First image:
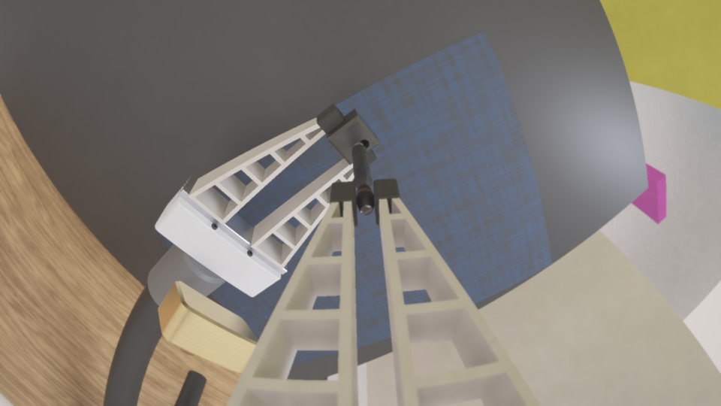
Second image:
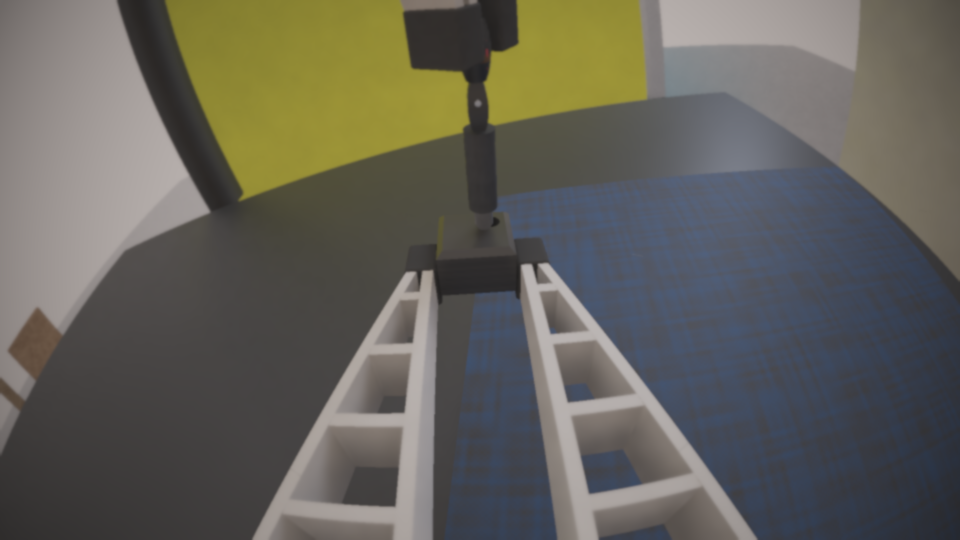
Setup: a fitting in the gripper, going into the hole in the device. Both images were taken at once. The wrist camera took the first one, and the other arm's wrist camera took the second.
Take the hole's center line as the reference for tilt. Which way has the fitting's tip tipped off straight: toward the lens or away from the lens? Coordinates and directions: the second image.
Away from the lens, by 4°.
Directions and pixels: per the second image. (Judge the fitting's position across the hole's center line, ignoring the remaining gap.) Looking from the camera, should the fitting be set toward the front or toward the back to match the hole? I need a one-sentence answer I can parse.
It should be set toward the back.
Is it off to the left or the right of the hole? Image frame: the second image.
left
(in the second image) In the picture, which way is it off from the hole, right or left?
left
